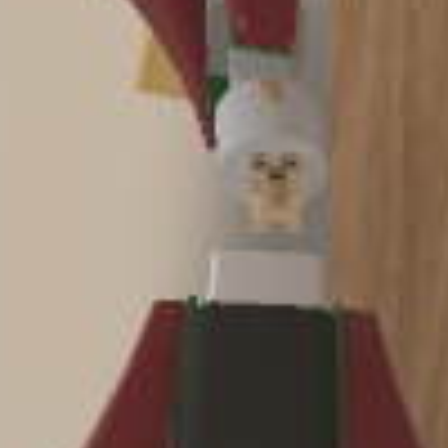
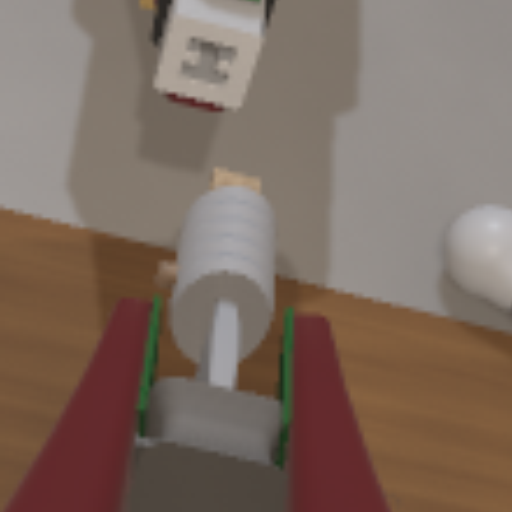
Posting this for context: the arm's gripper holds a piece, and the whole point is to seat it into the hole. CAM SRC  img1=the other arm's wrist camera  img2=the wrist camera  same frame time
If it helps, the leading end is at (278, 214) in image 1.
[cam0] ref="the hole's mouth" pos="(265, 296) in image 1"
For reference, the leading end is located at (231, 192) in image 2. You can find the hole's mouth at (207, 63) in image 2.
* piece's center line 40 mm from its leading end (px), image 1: (259, 67)
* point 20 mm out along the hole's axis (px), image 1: (270, 204)
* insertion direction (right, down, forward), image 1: [-0.06, 0.60, -0.79]
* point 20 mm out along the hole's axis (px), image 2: (197, 148)
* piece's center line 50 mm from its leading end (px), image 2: (208, 454)
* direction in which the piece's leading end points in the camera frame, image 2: [0.05, -0.61, 0.79]
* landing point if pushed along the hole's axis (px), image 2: (241, 78)
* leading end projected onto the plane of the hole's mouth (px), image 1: (273, 331)
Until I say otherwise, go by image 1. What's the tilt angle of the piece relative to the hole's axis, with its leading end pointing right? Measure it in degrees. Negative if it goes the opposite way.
6
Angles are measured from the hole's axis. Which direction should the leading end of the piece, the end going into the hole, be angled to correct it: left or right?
left
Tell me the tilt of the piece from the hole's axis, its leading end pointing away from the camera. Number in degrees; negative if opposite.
1
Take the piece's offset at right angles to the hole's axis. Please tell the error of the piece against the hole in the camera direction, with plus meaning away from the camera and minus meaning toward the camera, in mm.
+5.3 mm
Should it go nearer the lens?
Yes
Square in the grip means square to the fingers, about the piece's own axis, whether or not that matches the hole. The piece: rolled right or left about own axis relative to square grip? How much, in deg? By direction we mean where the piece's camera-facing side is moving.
left, 11 deg
